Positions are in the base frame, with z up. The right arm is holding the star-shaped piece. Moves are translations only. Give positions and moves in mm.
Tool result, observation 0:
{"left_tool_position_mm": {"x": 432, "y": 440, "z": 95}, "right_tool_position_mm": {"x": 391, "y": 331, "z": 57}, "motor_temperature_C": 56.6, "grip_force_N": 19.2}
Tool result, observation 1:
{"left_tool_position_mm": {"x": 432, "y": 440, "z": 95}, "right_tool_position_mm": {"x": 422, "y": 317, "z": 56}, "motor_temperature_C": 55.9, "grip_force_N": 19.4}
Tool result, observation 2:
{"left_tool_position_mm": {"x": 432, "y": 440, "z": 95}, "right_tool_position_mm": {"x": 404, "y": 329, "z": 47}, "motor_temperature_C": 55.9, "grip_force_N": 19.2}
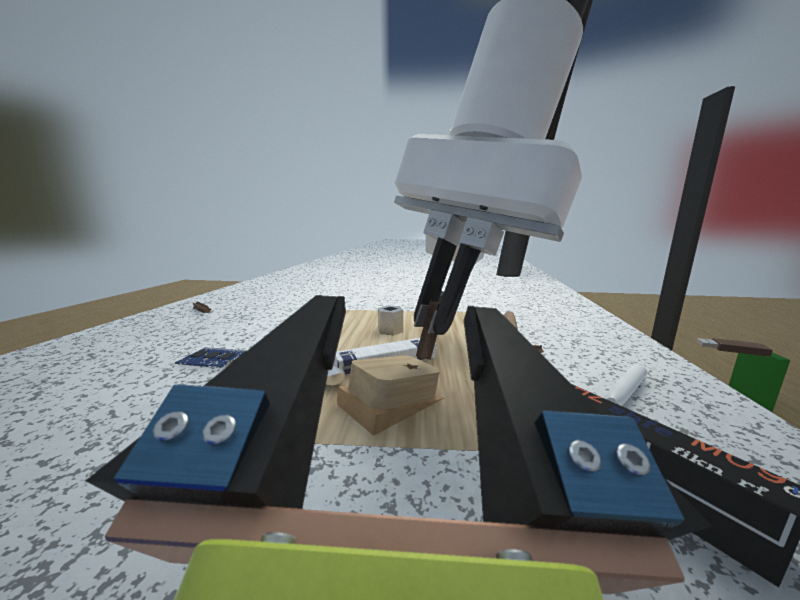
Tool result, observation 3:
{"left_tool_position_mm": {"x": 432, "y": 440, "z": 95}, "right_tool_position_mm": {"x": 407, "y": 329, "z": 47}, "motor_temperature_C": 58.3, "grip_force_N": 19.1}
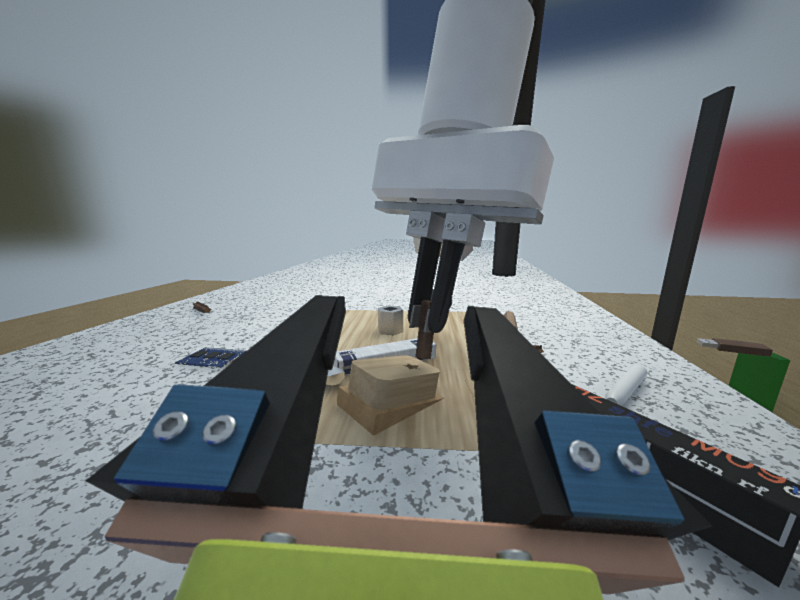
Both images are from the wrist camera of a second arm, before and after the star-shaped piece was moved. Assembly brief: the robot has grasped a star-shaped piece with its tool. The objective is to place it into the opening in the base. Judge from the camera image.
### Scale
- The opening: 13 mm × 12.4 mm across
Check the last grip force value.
19.1 N
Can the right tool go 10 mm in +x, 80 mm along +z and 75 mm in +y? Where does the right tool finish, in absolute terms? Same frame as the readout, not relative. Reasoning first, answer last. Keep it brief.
Now at {"x": 407, "y": 329, "z": 47}
Move by {"x": 10, "y": 75, "z": 80}
x: 407 + 10 = 417
y: 329 + 75 = 404
z: 47 + 80 = 127
Answer: {"x": 417, "y": 404, "z": 127}
